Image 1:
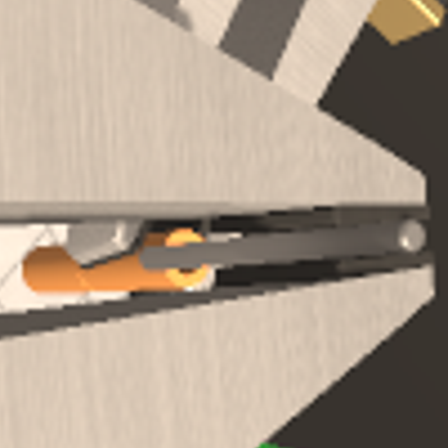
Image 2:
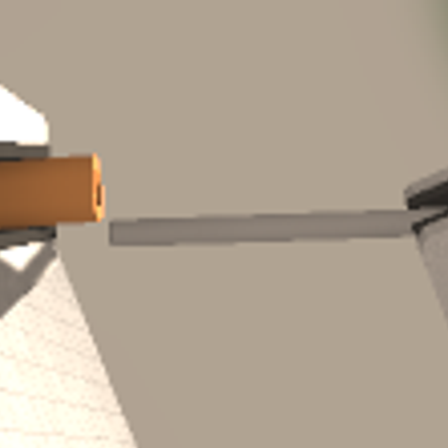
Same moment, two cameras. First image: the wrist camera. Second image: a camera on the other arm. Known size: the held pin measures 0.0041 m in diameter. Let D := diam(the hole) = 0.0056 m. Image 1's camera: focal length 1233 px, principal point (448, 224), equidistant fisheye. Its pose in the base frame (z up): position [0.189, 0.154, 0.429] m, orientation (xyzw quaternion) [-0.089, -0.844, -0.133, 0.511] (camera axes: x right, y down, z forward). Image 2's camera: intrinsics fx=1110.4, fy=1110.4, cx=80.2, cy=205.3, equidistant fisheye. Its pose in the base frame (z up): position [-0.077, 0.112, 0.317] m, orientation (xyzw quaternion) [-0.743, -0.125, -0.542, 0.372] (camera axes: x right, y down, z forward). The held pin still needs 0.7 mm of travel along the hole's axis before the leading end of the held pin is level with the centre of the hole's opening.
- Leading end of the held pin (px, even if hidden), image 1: (148, 259)
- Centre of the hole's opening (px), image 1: (186, 258)
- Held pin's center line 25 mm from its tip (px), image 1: (231, 251)
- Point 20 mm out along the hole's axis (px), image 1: (257, 253)
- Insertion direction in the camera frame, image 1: [-0.73, 0.07, 0.68]
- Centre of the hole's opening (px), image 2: (97, 188)
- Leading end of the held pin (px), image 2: (109, 233)
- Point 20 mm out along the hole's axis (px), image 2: (235, 177)
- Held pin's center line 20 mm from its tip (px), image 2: (244, 229)
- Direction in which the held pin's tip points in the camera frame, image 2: [-0.99, 0.04, 0.13]
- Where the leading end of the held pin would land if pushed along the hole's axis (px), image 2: (105, 233)
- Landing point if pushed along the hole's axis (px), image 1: (146, 259)
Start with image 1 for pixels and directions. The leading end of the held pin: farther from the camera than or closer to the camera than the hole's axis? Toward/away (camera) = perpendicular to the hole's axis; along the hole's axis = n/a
Closer
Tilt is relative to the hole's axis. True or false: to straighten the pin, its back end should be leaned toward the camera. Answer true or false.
false
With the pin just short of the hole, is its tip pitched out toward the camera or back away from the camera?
Back away from the camera
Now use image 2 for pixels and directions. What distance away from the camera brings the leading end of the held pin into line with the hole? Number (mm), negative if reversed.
-4.4
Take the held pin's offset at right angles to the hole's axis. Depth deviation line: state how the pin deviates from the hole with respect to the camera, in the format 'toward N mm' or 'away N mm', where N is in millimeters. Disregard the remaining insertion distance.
away 4.4 mm
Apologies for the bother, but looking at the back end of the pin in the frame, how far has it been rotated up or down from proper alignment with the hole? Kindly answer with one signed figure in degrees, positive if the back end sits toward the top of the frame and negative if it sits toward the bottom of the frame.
-2°
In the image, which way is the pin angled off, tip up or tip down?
Tip up
